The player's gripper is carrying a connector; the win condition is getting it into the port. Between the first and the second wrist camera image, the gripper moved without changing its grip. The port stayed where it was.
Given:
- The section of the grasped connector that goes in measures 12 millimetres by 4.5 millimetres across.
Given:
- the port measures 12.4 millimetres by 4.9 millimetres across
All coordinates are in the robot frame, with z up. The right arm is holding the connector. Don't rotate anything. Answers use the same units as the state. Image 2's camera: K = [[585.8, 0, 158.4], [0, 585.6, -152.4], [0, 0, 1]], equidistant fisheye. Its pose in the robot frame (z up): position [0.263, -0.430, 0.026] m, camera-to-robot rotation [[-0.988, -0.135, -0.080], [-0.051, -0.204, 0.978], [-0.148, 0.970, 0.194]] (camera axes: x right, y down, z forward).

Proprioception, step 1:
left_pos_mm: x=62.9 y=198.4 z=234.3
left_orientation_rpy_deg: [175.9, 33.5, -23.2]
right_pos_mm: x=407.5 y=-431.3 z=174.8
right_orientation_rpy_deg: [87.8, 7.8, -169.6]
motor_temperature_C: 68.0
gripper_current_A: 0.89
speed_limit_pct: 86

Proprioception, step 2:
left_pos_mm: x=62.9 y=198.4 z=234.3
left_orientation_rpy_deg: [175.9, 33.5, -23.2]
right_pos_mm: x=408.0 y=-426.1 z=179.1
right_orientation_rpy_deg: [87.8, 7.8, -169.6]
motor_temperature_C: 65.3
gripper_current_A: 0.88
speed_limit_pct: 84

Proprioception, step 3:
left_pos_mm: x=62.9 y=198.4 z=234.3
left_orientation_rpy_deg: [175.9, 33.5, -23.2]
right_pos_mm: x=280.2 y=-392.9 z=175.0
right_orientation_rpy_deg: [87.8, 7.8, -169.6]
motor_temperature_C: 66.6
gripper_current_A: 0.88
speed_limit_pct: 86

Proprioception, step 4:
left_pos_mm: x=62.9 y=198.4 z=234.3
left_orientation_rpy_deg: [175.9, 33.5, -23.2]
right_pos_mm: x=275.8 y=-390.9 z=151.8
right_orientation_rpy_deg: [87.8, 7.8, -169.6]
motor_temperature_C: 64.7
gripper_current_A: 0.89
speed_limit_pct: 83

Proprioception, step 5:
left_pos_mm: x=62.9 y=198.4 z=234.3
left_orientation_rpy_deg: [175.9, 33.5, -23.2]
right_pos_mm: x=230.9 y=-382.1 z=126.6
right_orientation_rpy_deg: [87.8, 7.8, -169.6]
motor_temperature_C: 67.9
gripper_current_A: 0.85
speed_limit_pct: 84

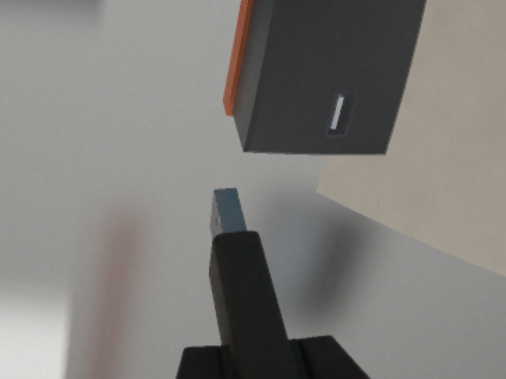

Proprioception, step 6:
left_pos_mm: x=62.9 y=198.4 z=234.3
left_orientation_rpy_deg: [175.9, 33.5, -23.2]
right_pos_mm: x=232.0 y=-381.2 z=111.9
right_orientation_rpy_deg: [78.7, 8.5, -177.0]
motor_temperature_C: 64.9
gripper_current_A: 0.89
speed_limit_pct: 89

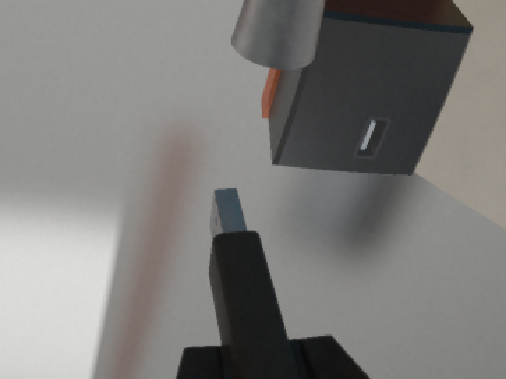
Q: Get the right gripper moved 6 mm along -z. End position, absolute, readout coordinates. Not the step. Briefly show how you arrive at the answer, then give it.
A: Now at x=232.0 y=-381.2 z=111.9
Move by x=0.0 y=0.0 z=-6.0
x: 232.0 + 0.0 = 232.0
y: -381.2 + 0.0 = -381.2
z: 111.9 - 6.0 = 105.9
Final answer: x=232.0 y=-381.2 z=105.9
